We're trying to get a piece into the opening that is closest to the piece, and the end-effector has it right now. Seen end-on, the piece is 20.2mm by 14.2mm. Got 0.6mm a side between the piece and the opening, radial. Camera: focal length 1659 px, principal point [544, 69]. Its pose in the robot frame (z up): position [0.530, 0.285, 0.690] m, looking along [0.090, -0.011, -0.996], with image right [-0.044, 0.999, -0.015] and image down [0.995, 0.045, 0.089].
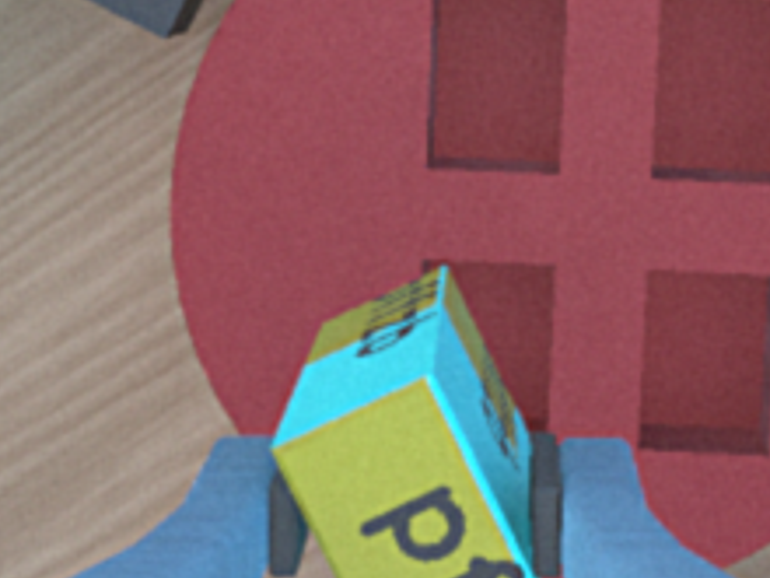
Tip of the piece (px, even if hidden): [426, 378]
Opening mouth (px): [485, 352]
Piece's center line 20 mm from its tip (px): [418, 436]
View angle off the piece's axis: 16°
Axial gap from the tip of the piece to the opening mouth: 17 mm
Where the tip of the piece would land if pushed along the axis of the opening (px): [439, 337]
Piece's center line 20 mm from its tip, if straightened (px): [408, 437]
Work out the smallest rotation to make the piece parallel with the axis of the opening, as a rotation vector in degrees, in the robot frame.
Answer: [3, 0, 0]
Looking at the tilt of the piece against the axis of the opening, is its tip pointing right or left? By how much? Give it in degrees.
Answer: 3° left
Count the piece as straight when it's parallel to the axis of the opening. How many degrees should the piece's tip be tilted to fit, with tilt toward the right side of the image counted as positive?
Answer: 3°
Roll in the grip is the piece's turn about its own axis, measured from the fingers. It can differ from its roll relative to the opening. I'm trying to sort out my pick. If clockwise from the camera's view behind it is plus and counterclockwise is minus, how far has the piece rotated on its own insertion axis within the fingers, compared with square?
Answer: -26°
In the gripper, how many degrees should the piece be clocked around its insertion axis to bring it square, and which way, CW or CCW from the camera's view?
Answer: 26° CW
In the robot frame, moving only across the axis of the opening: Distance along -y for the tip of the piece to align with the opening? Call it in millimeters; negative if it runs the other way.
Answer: -5
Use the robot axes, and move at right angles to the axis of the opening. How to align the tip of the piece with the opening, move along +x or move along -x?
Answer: +x
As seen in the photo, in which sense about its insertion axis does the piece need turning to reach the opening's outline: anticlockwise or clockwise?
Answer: clockwise
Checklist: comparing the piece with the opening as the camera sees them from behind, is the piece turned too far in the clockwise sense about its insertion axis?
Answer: No
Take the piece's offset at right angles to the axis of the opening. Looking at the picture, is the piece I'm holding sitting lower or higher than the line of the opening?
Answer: higher
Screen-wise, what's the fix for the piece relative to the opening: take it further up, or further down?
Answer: Take it further down on the screen.
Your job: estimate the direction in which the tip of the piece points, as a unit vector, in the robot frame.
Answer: [0.01, -0.05, -1.00]
